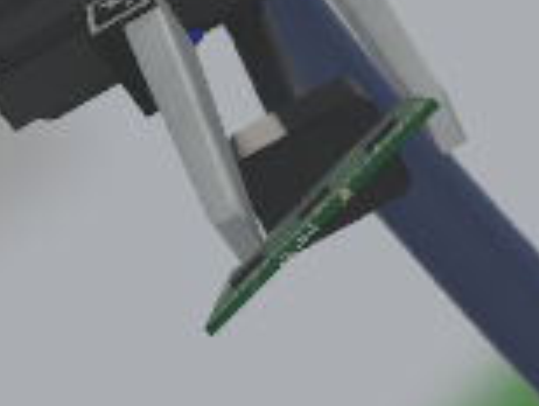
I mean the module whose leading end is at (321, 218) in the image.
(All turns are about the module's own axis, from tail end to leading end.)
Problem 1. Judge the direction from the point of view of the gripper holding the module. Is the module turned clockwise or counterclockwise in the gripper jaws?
Clockwise
